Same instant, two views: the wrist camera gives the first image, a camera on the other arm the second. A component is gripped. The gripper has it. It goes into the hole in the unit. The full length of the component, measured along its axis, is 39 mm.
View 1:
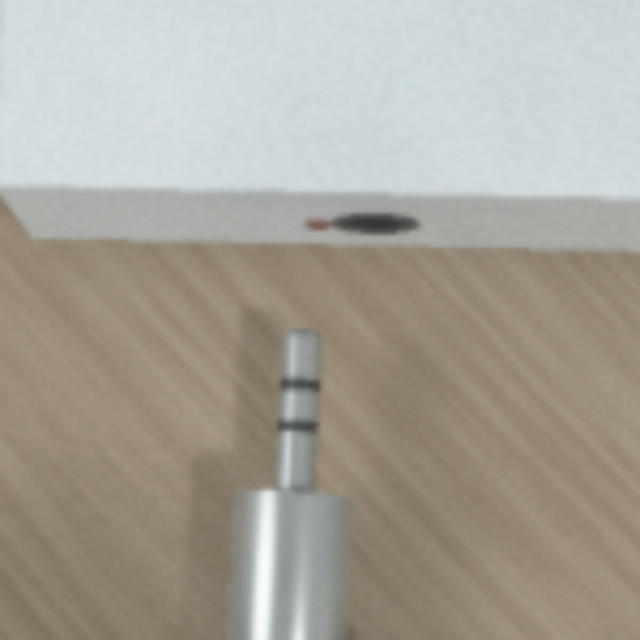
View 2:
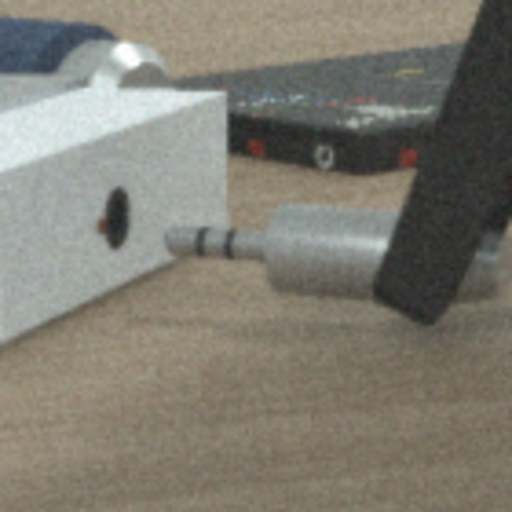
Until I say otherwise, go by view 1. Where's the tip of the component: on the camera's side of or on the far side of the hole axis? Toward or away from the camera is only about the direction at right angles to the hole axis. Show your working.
View 1: tip at x=303, y=331, hole at x=375, y=223
View 2: tip at x=168, y=239, hole at x=117, y=218
Let g be the gap along the axis, d the offset away from view 1's camera, and s the offset to the right in view 1
s ≈ -5.8 mm
In view 1 it looks 9.0 mm out along the axis: 0.97 g + 0.23 d = 9.0
In view 2 it looks 2.1 mm across the axis (down is positive): 0.98 d - 0.19 s = 2.1
Solving: g = 9.0 mm, d = 1.0 mm
Final answer: far side

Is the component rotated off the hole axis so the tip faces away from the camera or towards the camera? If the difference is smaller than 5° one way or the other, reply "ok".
ok

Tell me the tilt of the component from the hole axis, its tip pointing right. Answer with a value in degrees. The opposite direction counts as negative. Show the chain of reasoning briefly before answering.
Tip at x=303, y=331
20 mm back along its center line: x=290, y=567
If it were straight, that would be at x=295, y=567
The difference has a component of 5.2 px left
At about 11.82 px/mm, that's 5.2 / 11.82 = 0.4 mm
Its tail end leans asin(0.4 / 20) = 1° that way, so its tip points right
Final answer: 1
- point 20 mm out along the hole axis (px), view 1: x=368, y=460
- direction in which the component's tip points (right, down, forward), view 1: [0.05, -1.00, 0.00]
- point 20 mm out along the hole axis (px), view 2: x=275, y=227
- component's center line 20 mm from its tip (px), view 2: x=333, y=252
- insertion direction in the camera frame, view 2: [-0.86, -0.07, 0.51]
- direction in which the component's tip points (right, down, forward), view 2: [-0.85, -0.08, 0.53]
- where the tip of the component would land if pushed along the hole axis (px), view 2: x=96, y=235
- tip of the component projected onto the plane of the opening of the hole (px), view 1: x=306, y=224

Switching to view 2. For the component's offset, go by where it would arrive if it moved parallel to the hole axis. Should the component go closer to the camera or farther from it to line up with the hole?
Farther
